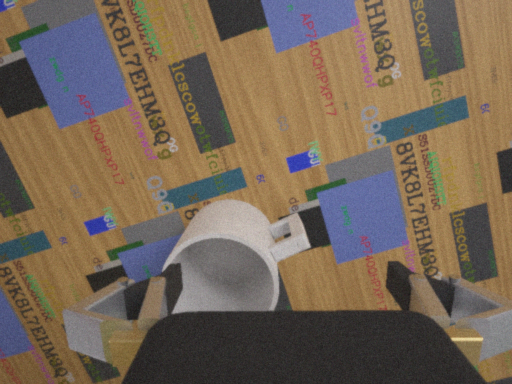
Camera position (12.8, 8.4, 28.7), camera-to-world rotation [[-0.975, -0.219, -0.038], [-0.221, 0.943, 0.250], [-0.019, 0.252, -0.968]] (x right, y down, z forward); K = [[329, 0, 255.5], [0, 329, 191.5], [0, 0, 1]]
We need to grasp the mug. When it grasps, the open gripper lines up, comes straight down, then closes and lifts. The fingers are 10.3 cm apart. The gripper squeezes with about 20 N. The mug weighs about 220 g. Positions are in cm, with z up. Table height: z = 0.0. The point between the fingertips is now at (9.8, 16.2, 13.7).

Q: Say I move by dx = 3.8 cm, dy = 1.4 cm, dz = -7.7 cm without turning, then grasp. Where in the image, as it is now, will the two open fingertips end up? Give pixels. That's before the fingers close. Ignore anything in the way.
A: (152, 230) and (291, 228)

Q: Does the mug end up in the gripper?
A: No

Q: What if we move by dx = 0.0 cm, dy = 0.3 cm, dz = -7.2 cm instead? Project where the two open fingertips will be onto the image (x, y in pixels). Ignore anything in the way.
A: (205, 229) and (348, 227)

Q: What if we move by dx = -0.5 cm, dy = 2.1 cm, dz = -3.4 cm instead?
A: (197, 279) and (363, 277)

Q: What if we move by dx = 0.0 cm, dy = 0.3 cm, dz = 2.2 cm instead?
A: (169, 306) and (402, 304)

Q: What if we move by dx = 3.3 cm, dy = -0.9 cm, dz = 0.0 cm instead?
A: (119, 246) and (327, 243)
